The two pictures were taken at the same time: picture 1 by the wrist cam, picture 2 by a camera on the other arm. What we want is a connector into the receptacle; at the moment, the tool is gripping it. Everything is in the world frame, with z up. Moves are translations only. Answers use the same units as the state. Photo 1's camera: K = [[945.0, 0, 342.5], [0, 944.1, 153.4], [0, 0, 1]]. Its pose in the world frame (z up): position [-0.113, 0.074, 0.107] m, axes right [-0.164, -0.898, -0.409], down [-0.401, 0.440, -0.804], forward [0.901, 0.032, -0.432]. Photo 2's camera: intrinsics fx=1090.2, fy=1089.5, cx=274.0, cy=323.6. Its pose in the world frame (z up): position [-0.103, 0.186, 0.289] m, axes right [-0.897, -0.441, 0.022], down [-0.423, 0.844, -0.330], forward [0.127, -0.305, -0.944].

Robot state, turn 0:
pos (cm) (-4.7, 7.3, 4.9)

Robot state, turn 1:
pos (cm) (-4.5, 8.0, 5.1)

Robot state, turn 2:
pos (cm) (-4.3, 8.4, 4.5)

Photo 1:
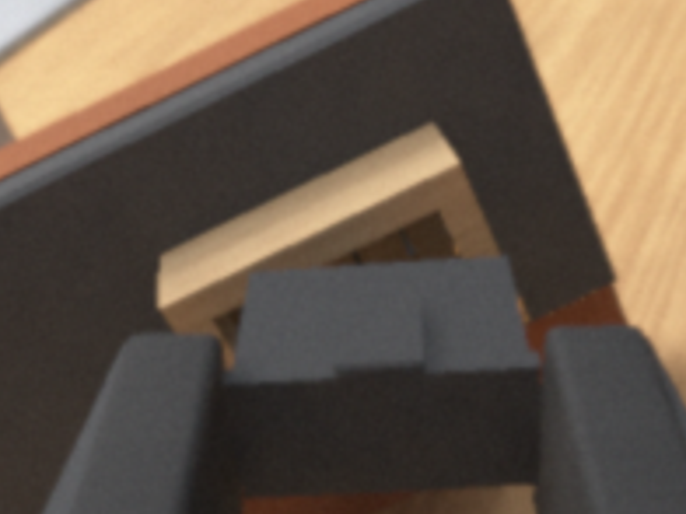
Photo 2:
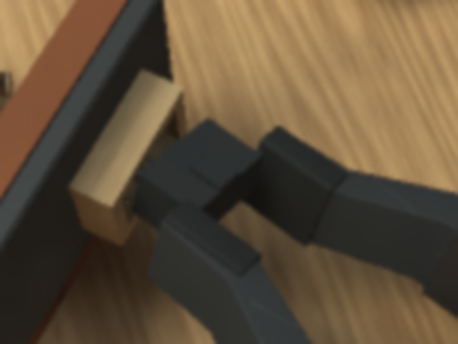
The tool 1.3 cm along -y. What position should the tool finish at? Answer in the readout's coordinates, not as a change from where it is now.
(-4.3, 7.1, 4.5)
